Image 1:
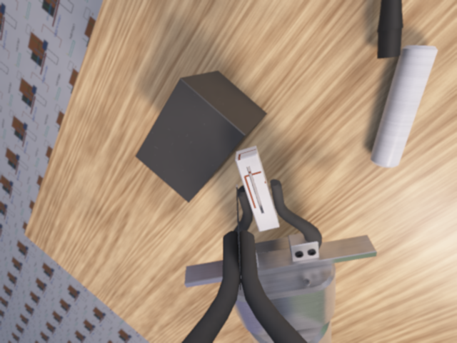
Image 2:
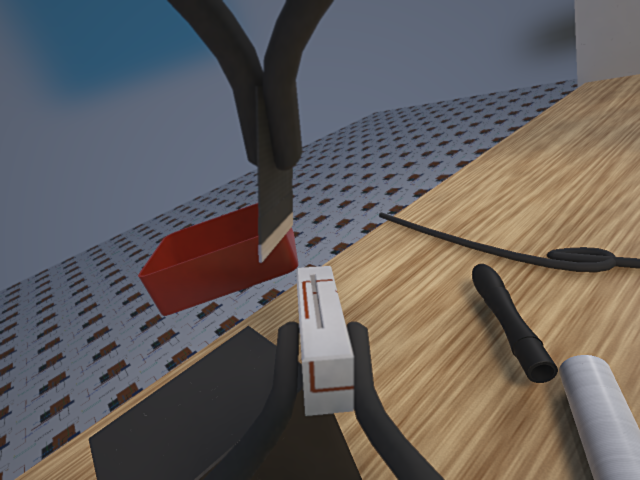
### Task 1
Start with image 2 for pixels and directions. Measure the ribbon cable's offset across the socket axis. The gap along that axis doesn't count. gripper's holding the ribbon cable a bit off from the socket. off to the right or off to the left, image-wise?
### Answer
to the left

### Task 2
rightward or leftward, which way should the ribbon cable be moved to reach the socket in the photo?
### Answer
rightward

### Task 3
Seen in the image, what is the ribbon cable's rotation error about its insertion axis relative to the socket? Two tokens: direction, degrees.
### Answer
clockwise 16

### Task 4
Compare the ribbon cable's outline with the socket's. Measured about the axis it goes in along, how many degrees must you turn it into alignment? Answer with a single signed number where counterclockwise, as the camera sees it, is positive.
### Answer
+16 degrees

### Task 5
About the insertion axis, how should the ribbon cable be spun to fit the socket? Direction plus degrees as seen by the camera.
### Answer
CCW 16°

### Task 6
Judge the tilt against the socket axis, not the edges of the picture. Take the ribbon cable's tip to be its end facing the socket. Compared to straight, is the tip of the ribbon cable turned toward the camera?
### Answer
Yes

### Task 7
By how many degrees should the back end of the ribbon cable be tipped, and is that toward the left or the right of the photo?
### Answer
4°, toward the left.
